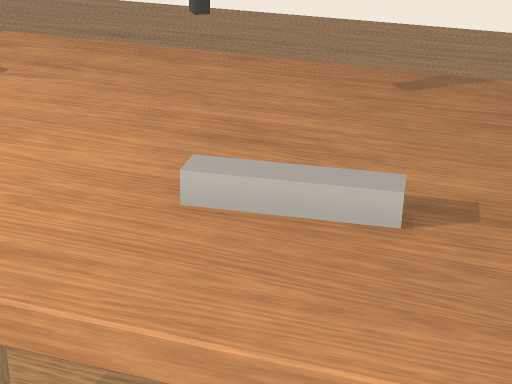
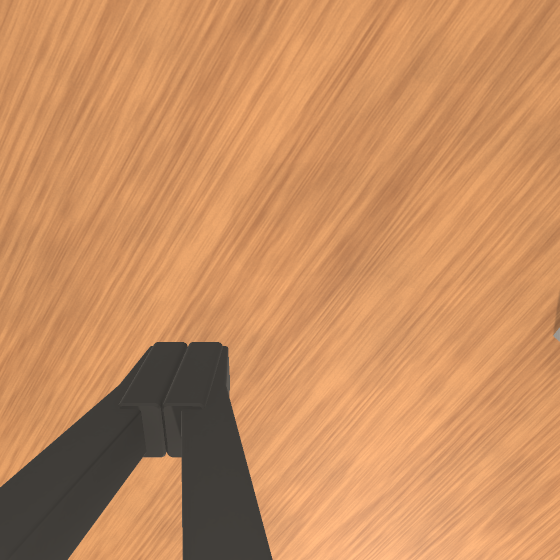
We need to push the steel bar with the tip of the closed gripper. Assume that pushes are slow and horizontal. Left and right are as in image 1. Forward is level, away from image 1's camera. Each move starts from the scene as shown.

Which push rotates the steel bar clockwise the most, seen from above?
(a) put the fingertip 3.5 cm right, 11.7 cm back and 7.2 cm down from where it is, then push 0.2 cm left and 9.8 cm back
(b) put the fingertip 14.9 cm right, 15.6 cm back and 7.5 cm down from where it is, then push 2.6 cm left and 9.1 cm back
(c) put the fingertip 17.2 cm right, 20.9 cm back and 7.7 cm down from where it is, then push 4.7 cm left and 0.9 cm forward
(b)

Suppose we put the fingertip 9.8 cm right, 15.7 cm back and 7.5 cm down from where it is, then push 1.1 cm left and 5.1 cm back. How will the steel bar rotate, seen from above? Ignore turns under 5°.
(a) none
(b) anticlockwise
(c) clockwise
c

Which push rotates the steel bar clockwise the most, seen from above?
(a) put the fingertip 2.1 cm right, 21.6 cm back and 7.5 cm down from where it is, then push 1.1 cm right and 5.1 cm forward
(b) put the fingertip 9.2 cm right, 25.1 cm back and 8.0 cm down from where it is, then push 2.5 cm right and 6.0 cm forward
(a)

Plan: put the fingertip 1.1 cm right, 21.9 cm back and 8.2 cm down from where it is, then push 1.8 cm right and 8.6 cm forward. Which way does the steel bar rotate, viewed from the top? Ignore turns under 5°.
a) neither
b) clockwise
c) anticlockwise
b

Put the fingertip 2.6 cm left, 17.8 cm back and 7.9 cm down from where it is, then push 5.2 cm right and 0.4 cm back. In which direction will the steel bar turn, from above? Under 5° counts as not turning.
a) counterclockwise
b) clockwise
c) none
c

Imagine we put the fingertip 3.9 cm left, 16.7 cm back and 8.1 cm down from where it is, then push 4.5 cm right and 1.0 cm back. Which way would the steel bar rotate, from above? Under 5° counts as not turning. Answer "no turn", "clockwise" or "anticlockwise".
no turn

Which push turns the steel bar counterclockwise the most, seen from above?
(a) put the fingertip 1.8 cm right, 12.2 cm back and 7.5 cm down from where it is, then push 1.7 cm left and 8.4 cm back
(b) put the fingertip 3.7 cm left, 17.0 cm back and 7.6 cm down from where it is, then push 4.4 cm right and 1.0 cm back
(a)

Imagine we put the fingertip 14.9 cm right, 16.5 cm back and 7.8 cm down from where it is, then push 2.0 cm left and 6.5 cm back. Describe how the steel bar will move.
It slides, and turns clockwise by about 30° (seen from above).

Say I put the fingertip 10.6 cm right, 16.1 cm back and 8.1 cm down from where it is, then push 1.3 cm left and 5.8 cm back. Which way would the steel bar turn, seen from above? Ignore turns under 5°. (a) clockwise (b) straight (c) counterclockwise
a
